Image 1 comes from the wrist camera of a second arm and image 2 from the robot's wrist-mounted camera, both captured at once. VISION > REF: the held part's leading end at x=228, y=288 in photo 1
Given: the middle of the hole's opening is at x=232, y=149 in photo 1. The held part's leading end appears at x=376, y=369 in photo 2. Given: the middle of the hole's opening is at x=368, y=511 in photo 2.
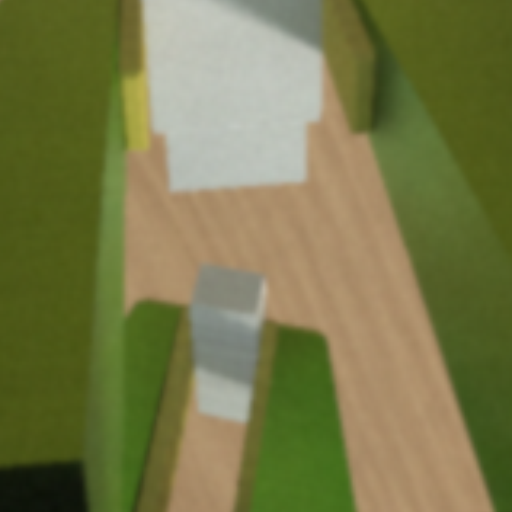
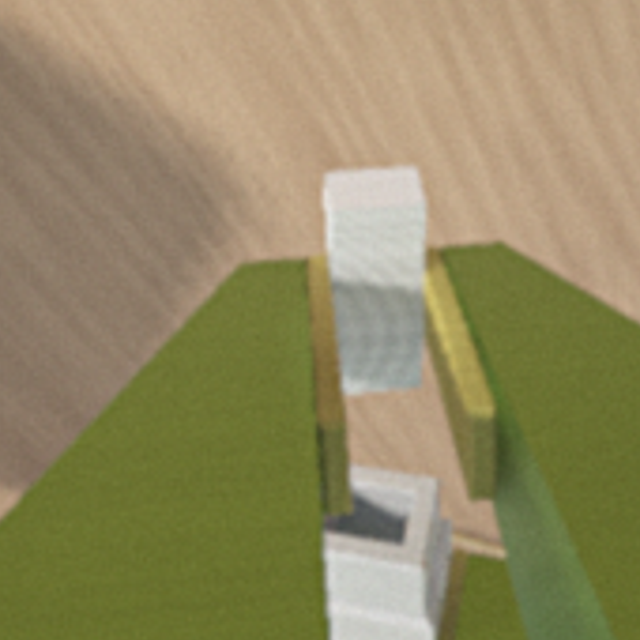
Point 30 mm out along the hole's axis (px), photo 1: x=238, y=316
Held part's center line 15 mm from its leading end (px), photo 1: x=231, y=355
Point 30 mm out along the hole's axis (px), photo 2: x=363, y=350
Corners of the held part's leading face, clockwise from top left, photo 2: x=333, y=352, x=414, y=346, x=422, y=387, x=337, y=394
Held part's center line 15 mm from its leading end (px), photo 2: x=375, y=267
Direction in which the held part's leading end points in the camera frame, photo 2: [0.01, 0.84, 0.54]
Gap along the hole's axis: 25.8 mm
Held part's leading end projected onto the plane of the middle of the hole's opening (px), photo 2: x=379, y=505
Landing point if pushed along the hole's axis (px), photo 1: x=222, y=144
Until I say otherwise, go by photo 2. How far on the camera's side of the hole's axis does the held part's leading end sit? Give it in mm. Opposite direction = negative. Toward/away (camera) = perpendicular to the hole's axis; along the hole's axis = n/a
-0.8
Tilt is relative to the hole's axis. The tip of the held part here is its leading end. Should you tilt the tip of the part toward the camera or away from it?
away
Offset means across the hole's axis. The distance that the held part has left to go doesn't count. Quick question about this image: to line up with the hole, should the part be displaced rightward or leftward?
It should be displaced leftward.
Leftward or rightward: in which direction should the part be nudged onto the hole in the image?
Leftward
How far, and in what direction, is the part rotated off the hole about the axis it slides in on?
18 degrees counterclockwise
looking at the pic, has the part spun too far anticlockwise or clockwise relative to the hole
anticlockwise
